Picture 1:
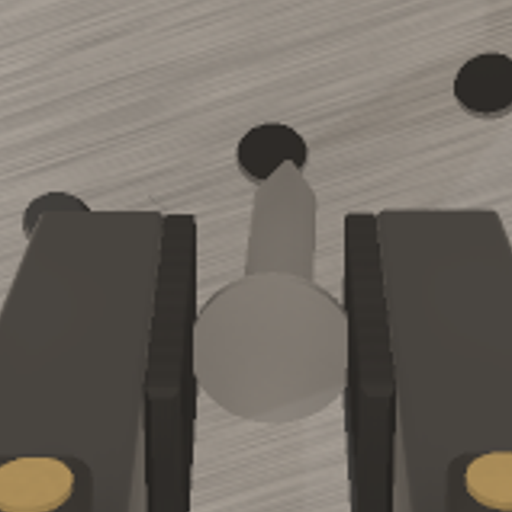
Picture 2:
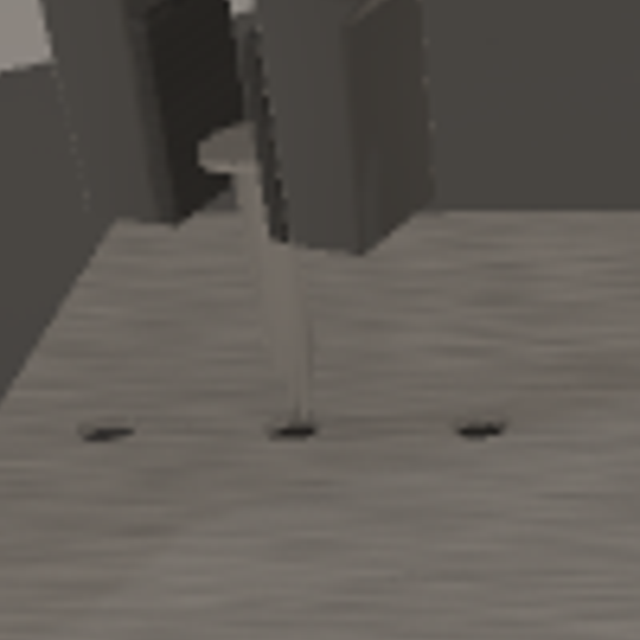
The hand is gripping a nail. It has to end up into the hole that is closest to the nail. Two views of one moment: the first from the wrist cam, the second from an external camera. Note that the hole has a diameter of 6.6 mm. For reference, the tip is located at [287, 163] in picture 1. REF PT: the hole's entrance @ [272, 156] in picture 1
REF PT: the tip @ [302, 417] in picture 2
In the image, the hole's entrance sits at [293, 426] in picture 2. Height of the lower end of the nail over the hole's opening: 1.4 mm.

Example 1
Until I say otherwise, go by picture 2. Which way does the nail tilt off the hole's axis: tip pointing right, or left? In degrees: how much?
Right, 1.9°
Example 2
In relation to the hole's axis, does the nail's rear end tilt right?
No
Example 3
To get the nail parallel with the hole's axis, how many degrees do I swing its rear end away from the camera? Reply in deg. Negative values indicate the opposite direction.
-1.5
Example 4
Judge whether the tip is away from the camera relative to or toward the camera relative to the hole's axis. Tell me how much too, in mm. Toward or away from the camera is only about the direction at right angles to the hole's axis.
Toward, 0.9 mm
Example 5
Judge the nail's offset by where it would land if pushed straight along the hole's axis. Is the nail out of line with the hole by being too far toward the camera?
Yes
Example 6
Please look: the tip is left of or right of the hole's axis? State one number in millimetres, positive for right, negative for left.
1.1
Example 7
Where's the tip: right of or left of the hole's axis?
Right
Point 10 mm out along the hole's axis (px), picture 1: [272, 204]
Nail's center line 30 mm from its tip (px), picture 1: [274, 331]
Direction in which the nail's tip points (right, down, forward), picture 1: [0.01, -0.33, 0.94]
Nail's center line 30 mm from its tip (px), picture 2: [258, 167]
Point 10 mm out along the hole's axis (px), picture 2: [282, 344]
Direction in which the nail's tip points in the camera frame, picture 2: [0.06, 0.91, 0.42]
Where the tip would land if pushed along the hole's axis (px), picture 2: [304, 428]
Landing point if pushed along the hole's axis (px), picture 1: [287, 156]
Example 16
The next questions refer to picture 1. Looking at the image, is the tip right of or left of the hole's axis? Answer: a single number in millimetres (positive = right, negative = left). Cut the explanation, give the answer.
1.4
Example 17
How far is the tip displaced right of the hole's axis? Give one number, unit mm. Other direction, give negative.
1.4
